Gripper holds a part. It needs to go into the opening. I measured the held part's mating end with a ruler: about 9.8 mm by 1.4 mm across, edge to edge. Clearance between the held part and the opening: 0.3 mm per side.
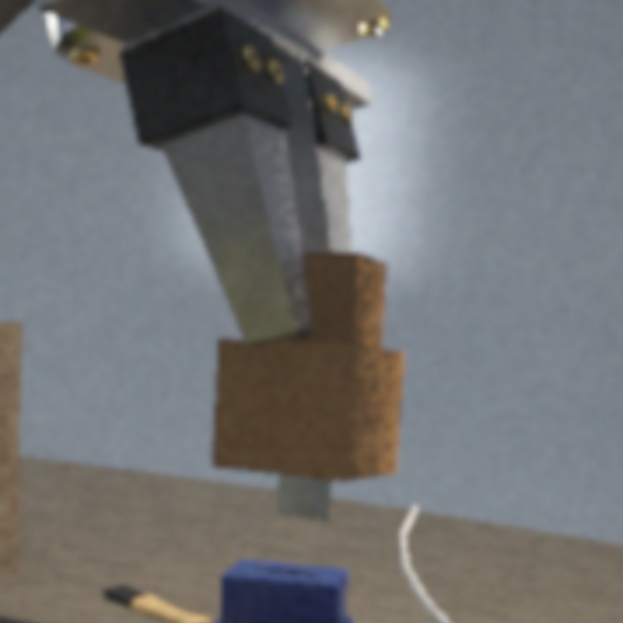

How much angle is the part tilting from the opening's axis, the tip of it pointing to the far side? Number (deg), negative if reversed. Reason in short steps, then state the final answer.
If it were straight, the part would be seen about 78° from end-on
It's seen about 82° from end-on
Its tail end leans 82 - 78 = 4° to the far side, so its tip points to the near side
=> -4

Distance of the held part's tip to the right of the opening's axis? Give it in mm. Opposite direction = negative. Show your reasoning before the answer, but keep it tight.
Tip at (303, 517), opening at (286, 571)
Gap along the axis ≈ 9.0 mm
Pushed straight in, it lands at (301, 569)
Its miss has a component of 15.2 px right
Scale that way ≈ 5.97 px/mm
Offset = 15.2 / 5.97 = 2.5 mm
=> 2.5

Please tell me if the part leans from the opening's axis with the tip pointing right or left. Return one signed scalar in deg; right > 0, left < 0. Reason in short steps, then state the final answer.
Tip at (303, 517)
30 mm back along its center line: (314, 336)
If it were straight, that would be at (311, 335)
The difference has a component of 3.8 px right
At about 6.21 px/mm, that's 3.8 / 6.21 = 0.6 mm
Its tail end leans asin(0.6 / 30) = 1° that way, so its tip points left
=> -1

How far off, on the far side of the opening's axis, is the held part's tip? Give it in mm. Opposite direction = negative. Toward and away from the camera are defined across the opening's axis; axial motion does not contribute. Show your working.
Tip at (303, 517), opening at (286, 571)
Gap along the axis ≈ 9.0 mm
Pushed straight in, it lands at (301, 569)
Its miss has a component of 2.3 px to the far side
Scale that way ≈ 1.57 px/mm
Offset = 2.3 / 1.57 = 1.5 mm
=> 1.5

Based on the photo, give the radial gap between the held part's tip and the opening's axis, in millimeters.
2.9 mm
